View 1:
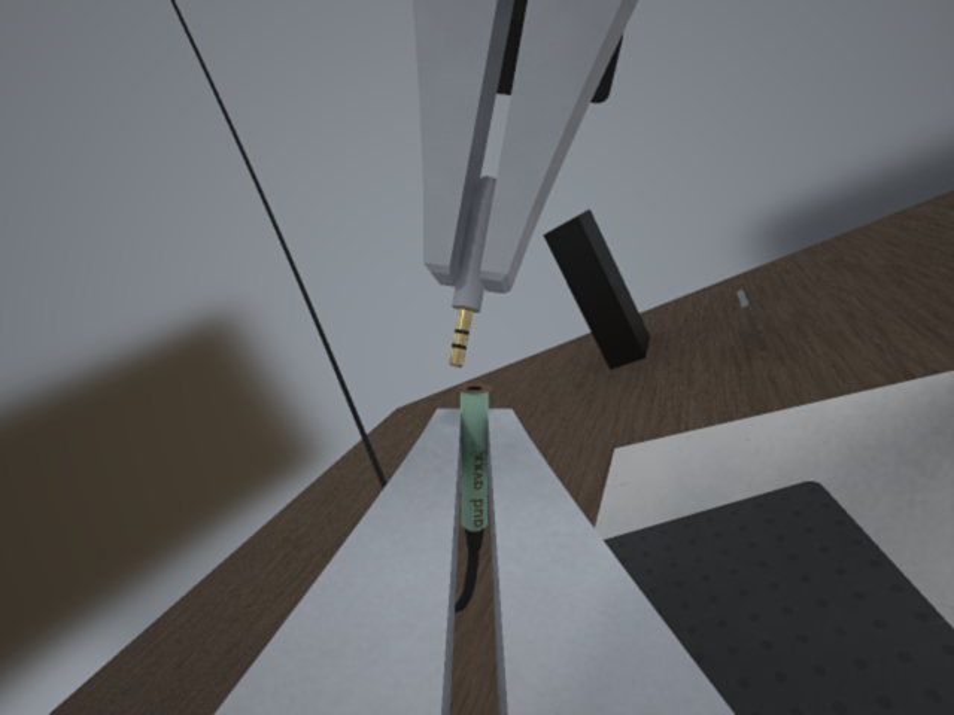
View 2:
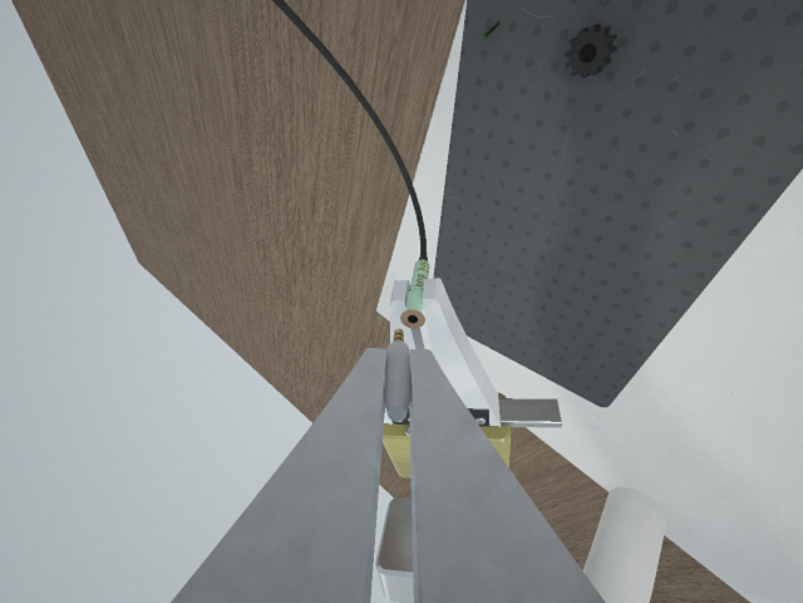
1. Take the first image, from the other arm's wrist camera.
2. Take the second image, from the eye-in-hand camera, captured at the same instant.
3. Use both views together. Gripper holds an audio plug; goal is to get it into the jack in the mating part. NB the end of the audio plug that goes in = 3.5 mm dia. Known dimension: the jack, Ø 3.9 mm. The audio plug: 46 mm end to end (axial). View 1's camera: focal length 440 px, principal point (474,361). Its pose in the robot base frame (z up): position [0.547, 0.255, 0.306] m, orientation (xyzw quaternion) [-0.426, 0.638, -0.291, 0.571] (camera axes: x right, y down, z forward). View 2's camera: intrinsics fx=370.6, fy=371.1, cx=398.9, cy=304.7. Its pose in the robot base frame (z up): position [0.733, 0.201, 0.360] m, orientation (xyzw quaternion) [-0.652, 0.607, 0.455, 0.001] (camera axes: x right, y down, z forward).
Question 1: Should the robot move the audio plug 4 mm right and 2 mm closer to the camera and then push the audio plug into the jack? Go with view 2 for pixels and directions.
Not yet. Tilt the audio plug's back end 5° left and 19° farther from the camera, pivoting on its tip. Then make that move, and push it straight in.
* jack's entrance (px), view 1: (474,388)
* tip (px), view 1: (455,366)
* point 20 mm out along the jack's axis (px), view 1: (474,305)
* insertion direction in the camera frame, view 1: [0.00, 0.98, 0.21]
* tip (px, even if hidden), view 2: (398,332)
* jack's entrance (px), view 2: (412,319)
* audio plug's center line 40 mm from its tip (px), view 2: (397,398)
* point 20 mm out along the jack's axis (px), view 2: (405,359)
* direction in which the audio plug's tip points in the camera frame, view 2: [0.01, -0.35, 0.94]
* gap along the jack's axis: 6 mm
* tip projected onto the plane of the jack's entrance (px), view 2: (401,322)
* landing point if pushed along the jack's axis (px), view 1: (455,389)
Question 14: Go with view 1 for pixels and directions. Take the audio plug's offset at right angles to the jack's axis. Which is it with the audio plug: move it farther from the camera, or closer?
Move it farther from the camera, 1 mm.
